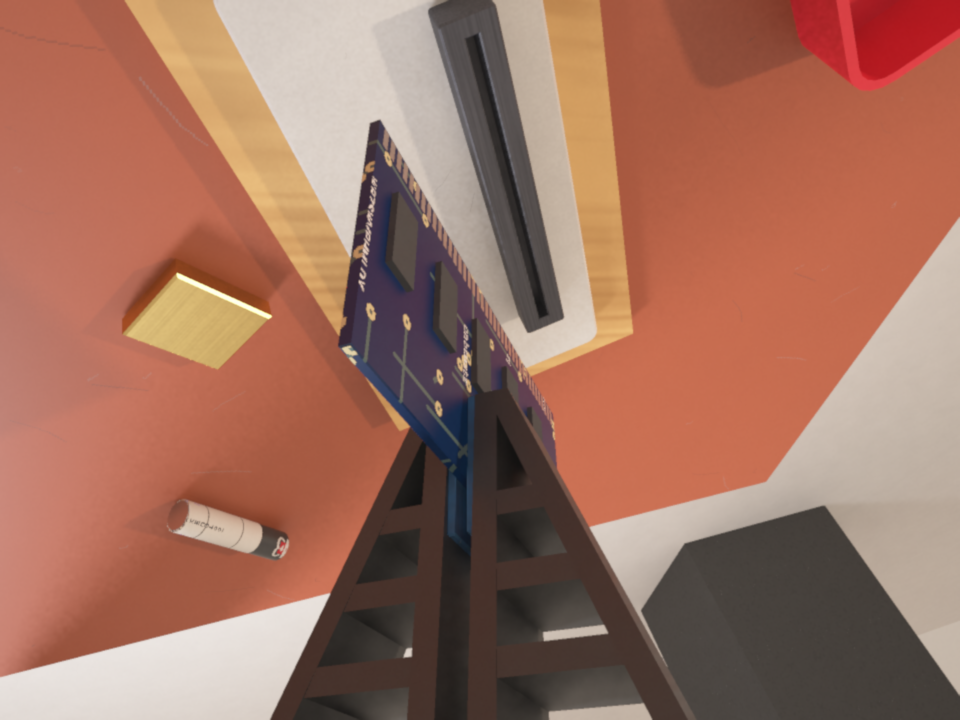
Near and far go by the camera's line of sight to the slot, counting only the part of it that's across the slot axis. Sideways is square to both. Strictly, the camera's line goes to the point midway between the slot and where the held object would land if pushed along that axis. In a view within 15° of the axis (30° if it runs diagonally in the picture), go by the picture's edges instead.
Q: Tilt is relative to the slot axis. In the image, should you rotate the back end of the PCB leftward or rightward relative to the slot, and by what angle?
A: Rightward, 18°

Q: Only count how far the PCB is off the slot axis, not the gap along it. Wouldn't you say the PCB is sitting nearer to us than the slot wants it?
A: Yes

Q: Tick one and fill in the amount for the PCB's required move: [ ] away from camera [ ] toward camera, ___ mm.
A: Away from camera, 15.6 mm

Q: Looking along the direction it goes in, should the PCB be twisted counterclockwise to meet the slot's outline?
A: No.

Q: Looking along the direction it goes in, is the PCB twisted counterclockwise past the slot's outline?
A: Yes.

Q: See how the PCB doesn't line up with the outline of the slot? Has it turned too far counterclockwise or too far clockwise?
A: counterclockwise

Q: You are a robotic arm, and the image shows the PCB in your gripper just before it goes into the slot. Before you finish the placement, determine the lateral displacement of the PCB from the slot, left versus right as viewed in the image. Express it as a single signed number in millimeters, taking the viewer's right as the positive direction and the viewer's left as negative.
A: -14.5 mm

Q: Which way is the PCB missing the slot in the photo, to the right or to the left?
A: It's missing it to the left.
